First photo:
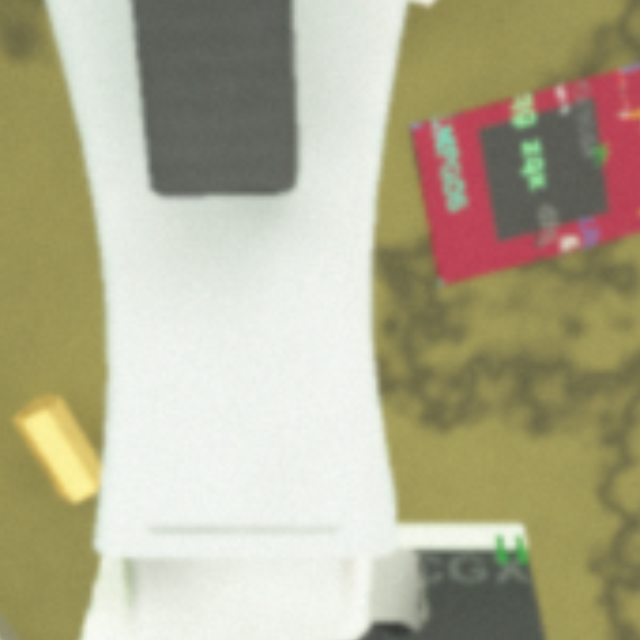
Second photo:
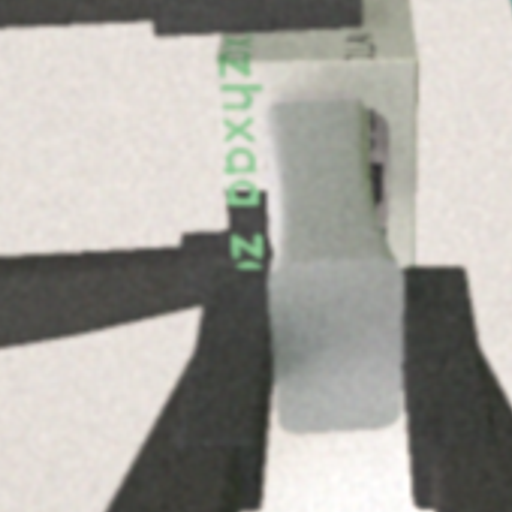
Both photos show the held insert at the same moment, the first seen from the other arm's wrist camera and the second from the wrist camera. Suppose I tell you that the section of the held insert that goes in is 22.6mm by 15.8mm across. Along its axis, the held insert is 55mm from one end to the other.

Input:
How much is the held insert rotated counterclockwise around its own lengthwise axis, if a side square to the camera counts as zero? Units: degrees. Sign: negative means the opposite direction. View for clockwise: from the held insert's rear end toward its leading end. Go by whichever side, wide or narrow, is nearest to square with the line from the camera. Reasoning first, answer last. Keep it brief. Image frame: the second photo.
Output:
Across its leading end, its midline runs from (269, 154) to (360, 149)
Square to the camera, that would run from (269, 157) to (359, 146)
So it's rolled about 4° clockwise
So: -4

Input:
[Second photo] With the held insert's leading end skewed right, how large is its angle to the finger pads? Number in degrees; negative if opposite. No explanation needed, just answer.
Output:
-4

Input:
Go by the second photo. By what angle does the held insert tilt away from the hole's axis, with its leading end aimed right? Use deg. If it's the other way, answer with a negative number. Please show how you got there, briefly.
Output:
Leading end at (314, 151)
50 mm back along its center line: (335, 329)
If it were straight, that would be at (306, 330)
The difference has a component of 28.5 px right
At about 7.76 px/mm, that's 28.5 / 7.76 = 3.7 mm
Its rear end leans asin(3.7 / 50) = 4° that way, so its leading end points left
So: -4

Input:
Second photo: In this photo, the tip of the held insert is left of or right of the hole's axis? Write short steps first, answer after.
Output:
Leading end at (314, 151), hole at (339, 174)
Gap along the axis ≈ 0.7 mm
Pushed straight in, it lands at (314, 150)
Its miss has a component of 25.4 px left
Scale that way ≈ 5.97 px/mm
Offset = 25.4 / 5.97 = 4.3 mm
So: left

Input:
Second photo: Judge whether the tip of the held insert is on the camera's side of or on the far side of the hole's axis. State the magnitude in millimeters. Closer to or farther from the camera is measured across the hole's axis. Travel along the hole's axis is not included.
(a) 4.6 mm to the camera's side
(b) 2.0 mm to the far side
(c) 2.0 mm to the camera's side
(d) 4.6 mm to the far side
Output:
a

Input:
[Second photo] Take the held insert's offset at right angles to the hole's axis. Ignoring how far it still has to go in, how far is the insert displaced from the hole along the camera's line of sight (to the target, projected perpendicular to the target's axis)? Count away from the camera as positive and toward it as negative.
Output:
-4.6 mm

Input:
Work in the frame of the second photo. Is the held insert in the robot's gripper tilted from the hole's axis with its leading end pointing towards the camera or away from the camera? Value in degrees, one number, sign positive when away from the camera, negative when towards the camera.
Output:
0
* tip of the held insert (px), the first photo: (252, 604)
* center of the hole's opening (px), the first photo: (303, 588)
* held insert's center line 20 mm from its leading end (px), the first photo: (245, 406)
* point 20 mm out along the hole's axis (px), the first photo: (300, 400)
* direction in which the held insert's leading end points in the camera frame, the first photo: [0.00, 0.88, 0.48]
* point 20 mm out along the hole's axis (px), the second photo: (339, 236)
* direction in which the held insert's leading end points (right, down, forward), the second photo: [-0.06, -0.52, 0.85]
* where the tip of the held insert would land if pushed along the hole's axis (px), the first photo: (252, 610)
